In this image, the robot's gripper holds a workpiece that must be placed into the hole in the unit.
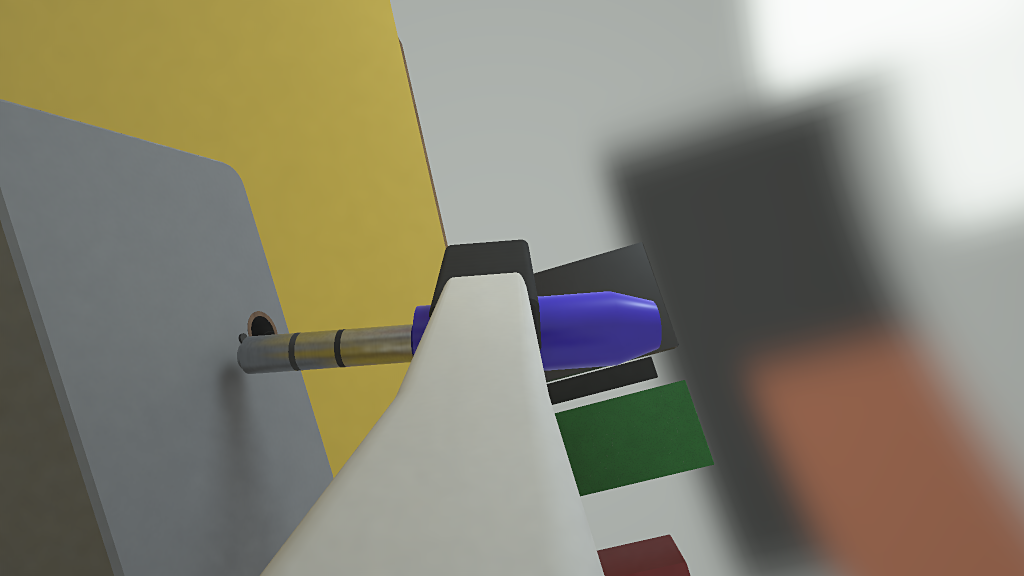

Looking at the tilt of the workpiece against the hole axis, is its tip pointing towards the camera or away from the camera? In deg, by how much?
towards, 5°
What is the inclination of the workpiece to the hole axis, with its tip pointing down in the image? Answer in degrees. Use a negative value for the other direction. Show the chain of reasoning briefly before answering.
Tip at [244, 355]
50 mm back along its center line: [539, 333]
If it were straight, that would be at [527, 272]
The difference has a component of 63.7 px down in the image
At about 6.13 px/mm, that's 63.7 / 6.13 = 10.4 mm
Its tail end leans asin(10.4 / 50) = 12° that way, so its tip points up in the image
Final answer: -12
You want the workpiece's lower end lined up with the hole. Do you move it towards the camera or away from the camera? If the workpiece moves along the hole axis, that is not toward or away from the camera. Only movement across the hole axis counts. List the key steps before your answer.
Tip at [244, 355], hole at [263, 333]
Gap along the axis ≈ 2.5 mm
Pushed straight in, it lands at [231, 359]
Its miss has a component of 38.3 px towards the camera
Scale that way ≈ 3.6 px/mm
Offset = 38.3 / 3.6 = 10.6 mm
Final answer: away
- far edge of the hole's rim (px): [273, 330]
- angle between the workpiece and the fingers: 90°
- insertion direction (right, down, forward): [-0.95, 0.28, 0.11]
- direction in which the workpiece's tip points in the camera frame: [-1.00, 0.08, 0.02]
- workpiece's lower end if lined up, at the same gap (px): [275, 330]
